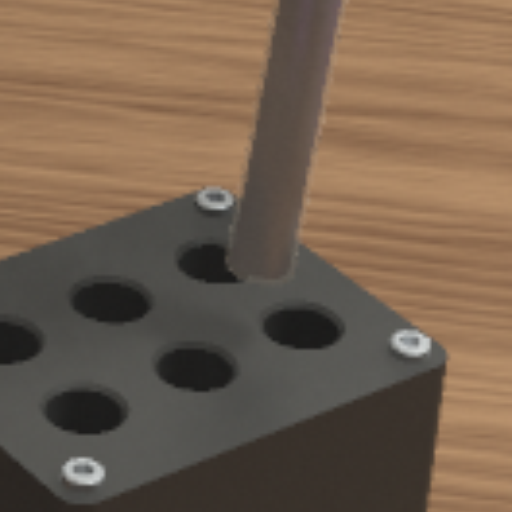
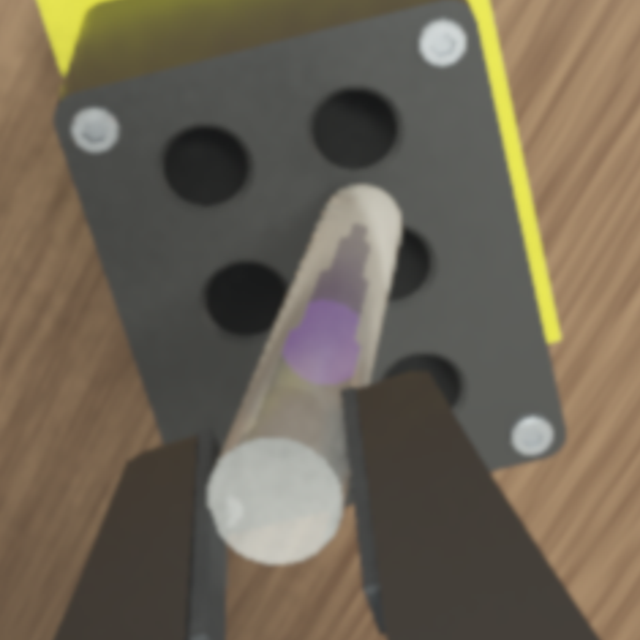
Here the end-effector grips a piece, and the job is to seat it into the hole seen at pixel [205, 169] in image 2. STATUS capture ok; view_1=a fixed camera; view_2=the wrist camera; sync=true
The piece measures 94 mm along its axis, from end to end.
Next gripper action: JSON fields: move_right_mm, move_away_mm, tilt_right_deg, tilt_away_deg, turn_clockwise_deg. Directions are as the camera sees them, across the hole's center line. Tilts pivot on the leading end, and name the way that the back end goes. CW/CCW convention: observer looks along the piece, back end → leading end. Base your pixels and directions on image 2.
{"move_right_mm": -21.0, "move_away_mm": -4.4, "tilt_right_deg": 8, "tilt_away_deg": 10, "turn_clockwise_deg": 0}
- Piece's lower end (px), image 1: (258, 272)
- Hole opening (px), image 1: (216, 260)
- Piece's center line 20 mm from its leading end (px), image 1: (281, 153)
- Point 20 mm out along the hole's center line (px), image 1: (225, 155)
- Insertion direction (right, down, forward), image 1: [-0.04, 0.89, 0.46]
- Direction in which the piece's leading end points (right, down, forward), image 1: [-0.15, 0.95, 0.27]
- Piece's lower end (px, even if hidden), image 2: (361, 223)
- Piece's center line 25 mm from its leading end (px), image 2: (346, 272)
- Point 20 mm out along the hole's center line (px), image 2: (202, 227)
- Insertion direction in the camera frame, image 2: [-0.07, -0.42, 0.90]
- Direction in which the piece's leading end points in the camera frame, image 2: [0.07, -0.26, 0.96]
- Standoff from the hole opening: 12 mm
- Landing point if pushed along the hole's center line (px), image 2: (356, 189)
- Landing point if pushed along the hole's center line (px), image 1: (252, 334)

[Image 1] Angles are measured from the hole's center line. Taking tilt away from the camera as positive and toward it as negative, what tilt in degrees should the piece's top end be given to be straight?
-12°

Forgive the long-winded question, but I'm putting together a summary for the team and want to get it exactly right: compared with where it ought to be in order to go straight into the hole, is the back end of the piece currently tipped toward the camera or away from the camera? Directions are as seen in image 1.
Away
